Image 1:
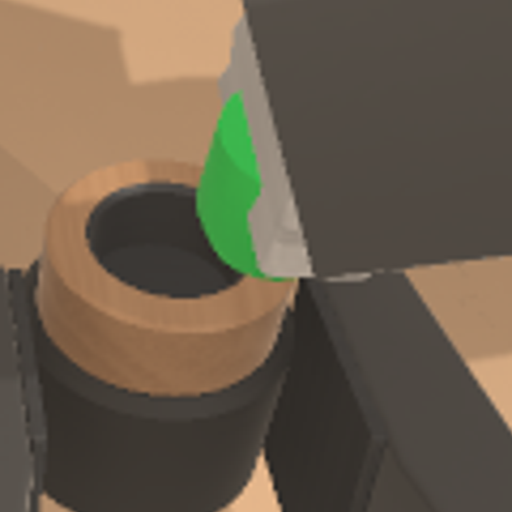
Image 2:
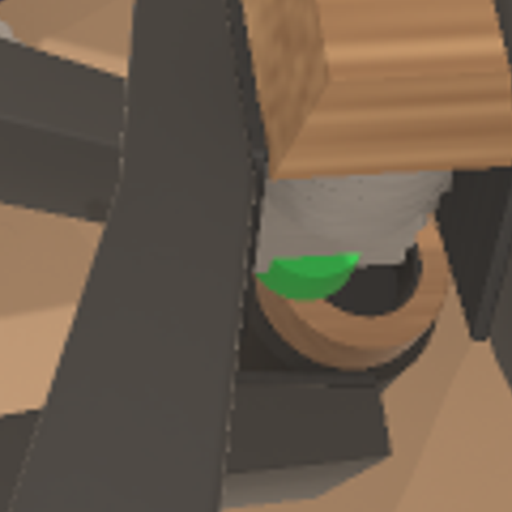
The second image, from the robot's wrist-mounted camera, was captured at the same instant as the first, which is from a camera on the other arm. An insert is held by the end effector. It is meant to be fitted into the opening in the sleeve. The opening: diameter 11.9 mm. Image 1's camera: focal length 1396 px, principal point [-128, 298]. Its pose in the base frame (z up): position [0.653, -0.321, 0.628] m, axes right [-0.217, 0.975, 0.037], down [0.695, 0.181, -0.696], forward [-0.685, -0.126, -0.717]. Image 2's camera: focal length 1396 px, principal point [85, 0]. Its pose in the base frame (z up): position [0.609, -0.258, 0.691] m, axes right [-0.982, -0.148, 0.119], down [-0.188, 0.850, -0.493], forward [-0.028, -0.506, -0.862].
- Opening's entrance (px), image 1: [170, 237]
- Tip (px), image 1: [266, 235]
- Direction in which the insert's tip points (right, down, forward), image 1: [-0.02, 0.62, 0.78]
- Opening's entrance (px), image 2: [360, 256]
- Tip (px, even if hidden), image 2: [296, 256]
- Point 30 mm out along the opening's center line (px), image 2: [459, 127]
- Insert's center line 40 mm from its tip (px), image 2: [379, 65]
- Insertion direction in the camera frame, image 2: [-0.12, 0.52, 0.84]
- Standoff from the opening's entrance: 9.5 mm
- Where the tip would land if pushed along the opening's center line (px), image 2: [273, 291]
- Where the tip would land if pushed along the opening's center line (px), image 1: [239, 331]

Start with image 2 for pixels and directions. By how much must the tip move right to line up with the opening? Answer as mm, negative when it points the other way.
9.6

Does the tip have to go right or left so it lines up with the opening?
Right

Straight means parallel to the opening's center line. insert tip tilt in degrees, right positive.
6

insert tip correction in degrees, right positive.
-6

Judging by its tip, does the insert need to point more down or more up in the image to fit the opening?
down

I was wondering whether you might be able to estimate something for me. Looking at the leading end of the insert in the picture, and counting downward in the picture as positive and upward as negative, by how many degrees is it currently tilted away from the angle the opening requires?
-2°

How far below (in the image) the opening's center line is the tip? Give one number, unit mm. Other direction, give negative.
4.2
